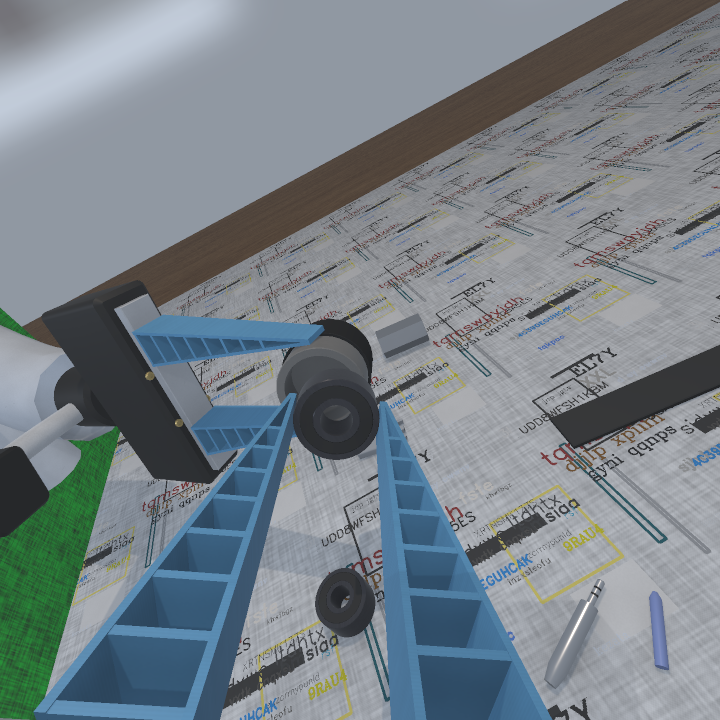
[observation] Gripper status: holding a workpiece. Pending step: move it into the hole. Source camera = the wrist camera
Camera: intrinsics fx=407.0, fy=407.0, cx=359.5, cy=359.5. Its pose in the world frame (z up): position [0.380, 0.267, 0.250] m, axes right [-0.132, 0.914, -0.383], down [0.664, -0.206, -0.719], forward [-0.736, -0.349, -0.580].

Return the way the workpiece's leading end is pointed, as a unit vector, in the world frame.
[-0.87, -0.33, -0.37]
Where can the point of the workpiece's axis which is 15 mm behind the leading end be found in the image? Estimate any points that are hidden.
(336, 420)
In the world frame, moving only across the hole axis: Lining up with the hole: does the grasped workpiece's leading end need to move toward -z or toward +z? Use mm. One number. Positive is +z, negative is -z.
3.0
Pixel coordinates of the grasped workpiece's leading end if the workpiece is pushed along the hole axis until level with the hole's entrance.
(340, 390)
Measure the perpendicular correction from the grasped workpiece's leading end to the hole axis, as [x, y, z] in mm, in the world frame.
[0.8, -8.4, 3.0]
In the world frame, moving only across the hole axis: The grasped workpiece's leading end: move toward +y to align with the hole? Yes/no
no
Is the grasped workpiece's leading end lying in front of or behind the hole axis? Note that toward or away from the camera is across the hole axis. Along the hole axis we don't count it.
in front
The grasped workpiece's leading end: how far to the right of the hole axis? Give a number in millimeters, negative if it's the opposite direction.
8.5
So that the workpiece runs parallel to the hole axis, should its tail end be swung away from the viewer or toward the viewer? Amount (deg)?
away, 9 degrees
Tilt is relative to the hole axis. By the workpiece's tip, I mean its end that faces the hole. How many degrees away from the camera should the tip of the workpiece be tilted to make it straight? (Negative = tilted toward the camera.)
-9°
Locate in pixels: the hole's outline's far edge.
(312, 421)
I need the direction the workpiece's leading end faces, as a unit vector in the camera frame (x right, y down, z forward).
[-0.04, -0.24, 0.97]
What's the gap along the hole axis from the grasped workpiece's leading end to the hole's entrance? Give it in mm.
15.3 mm
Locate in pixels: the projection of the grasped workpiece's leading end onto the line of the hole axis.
(315, 406)
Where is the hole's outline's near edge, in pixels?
(330, 357)
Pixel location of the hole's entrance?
(321, 390)
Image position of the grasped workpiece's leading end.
(337, 406)
